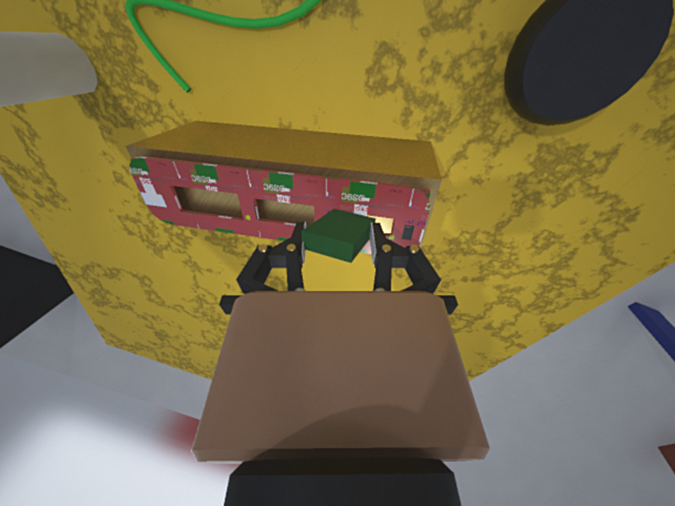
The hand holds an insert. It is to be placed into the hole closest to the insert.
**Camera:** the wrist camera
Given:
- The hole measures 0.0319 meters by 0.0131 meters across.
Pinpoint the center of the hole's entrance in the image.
[368, 224]

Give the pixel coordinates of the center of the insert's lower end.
[353, 221]

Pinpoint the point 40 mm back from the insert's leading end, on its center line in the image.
[328, 244]

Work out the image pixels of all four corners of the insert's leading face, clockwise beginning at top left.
[333, 208], [376, 218], [373, 234], [332, 223]

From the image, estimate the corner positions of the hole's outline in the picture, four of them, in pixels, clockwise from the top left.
[346, 213], [393, 219], [390, 235], [345, 229]

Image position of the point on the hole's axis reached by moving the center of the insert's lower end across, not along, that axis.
[367, 229]

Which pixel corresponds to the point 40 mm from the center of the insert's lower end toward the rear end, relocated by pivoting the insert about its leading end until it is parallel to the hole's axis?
[342, 258]

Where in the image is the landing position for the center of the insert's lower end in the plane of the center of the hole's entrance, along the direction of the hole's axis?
[354, 216]

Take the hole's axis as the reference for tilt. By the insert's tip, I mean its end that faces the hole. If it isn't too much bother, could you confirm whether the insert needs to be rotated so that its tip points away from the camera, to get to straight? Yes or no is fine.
No

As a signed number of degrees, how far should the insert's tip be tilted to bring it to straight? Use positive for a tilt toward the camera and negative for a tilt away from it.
+9.1°

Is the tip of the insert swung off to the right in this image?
Yes.

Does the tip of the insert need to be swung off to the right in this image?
No.

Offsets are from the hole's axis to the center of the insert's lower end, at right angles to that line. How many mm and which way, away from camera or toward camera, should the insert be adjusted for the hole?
3.9 mm away from the camera.

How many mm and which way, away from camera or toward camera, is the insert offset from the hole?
3.9 mm toward the camera.

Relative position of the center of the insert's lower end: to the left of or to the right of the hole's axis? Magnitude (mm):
Left, 10.8 mm

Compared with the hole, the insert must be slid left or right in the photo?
Right
